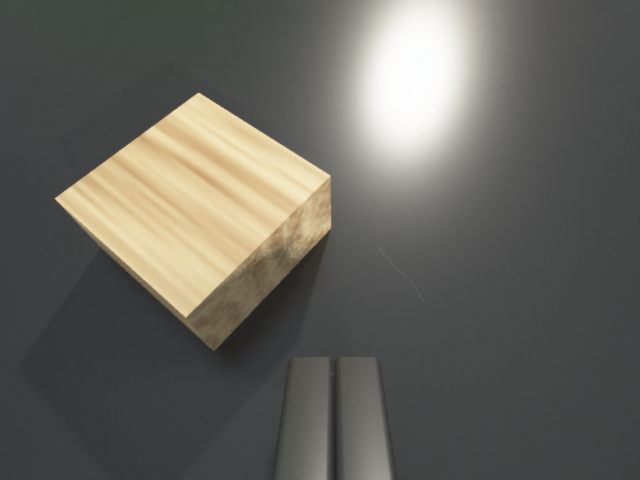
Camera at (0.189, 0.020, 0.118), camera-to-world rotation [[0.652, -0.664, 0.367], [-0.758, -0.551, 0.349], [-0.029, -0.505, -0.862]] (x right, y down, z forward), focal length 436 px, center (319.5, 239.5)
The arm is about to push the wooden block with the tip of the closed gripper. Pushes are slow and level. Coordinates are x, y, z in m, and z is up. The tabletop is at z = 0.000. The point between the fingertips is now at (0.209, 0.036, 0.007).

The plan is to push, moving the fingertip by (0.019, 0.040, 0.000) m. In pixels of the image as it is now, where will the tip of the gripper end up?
(271, 236)

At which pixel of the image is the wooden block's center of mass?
(205, 214)

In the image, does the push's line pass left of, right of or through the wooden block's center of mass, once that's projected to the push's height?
Right of it

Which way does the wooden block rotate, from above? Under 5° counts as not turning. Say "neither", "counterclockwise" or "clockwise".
counterclockwise
